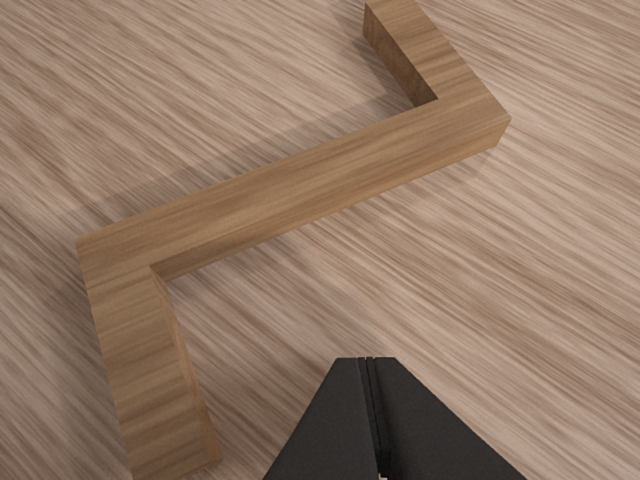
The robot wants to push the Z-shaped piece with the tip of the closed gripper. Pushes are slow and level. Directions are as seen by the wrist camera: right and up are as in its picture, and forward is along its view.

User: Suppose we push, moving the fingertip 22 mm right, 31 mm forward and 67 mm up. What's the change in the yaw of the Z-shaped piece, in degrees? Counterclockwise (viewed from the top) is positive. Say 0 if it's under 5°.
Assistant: 10
